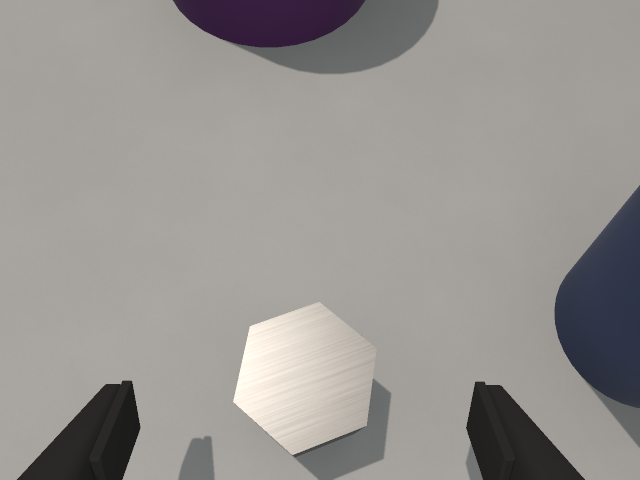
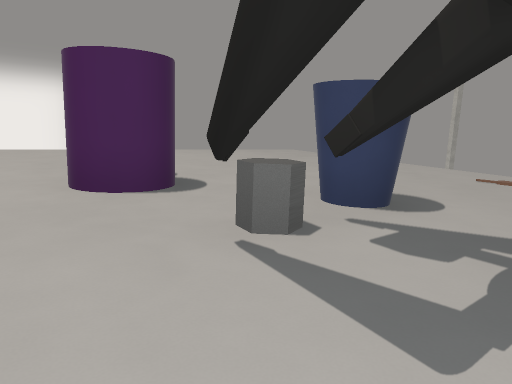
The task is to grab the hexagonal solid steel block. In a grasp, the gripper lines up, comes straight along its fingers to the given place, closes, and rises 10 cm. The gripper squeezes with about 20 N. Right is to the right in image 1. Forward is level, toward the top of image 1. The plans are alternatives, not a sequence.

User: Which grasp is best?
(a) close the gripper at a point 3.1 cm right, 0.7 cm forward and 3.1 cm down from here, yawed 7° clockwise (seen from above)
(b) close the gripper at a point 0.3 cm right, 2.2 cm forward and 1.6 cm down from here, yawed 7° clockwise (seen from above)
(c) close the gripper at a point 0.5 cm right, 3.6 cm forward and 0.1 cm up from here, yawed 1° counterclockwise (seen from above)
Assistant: (b)
